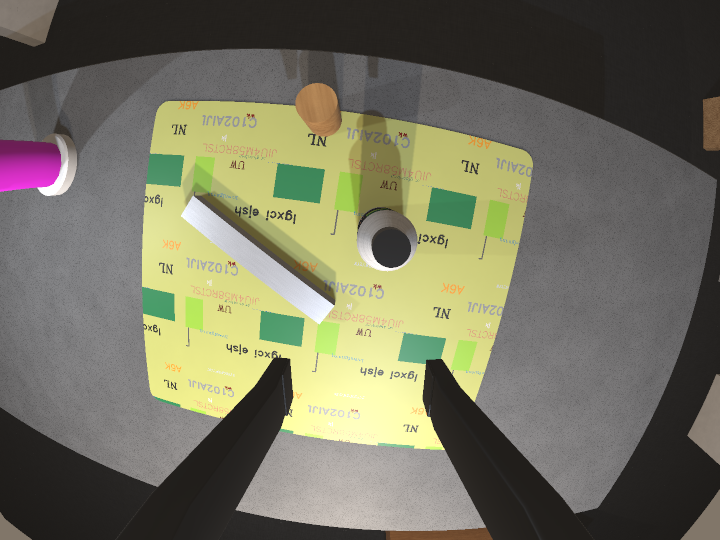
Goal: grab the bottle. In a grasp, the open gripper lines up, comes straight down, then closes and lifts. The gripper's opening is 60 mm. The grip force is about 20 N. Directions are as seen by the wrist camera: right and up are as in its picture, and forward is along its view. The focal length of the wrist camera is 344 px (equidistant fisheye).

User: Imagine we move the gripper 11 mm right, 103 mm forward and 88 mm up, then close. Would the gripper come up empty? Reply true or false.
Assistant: true

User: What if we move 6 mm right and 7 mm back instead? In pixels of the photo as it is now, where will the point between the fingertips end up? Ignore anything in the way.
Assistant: [371, 385]

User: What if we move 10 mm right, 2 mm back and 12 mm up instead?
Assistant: [380, 356]

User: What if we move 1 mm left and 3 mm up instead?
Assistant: [356, 373]

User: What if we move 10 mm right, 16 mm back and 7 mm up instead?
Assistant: [383, 377]

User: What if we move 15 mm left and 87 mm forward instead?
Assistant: [337, 341]

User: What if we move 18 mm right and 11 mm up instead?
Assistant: [397, 355]

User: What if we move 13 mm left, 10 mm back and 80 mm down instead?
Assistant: [333, 527]

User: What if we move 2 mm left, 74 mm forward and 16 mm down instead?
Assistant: [355, 368]
